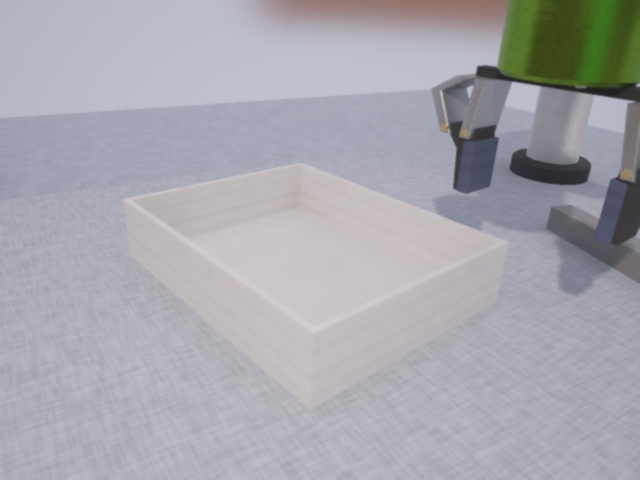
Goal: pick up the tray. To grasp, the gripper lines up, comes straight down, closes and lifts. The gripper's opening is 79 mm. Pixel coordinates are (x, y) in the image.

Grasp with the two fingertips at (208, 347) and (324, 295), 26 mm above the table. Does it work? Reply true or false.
true
